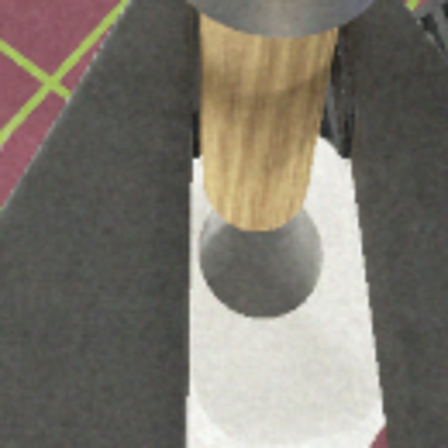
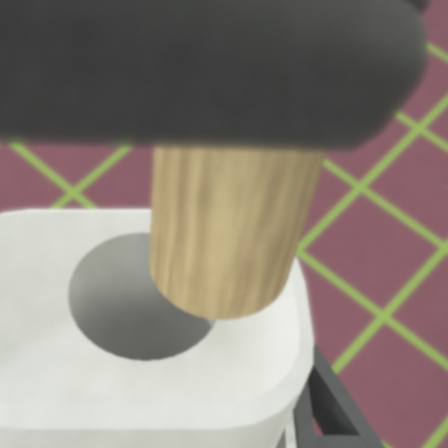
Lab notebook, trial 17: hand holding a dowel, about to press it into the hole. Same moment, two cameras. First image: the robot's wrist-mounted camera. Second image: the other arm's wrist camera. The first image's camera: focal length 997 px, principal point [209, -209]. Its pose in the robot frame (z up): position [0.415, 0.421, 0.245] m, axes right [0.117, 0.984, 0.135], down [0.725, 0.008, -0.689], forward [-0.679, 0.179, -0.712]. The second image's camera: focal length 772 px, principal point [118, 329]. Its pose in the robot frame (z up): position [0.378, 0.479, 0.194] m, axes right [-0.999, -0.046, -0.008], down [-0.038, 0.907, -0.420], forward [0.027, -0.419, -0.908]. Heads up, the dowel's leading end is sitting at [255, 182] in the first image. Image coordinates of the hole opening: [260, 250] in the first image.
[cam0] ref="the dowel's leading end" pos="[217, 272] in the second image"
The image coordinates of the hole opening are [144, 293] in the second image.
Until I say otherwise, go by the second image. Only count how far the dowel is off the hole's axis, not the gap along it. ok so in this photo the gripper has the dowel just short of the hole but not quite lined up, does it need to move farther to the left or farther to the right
farther to the left
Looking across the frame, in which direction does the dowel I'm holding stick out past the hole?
To the right.
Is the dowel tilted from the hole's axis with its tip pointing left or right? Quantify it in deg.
0.5° right
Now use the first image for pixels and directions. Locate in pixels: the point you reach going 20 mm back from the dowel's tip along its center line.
[262, 100]
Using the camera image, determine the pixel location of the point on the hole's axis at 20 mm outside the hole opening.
[274, 176]
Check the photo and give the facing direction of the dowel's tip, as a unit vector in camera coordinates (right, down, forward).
[0.00, 0.68, 0.73]
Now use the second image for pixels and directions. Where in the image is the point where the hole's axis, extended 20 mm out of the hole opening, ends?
[153, 129]
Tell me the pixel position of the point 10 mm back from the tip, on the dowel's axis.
[230, 192]
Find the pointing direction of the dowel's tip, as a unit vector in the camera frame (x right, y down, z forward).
[0.00, 0.54, 0.84]
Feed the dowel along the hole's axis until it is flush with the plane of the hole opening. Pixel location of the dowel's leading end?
[212, 296]
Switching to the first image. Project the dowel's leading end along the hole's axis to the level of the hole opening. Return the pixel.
[253, 195]
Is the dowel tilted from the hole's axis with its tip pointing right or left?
right
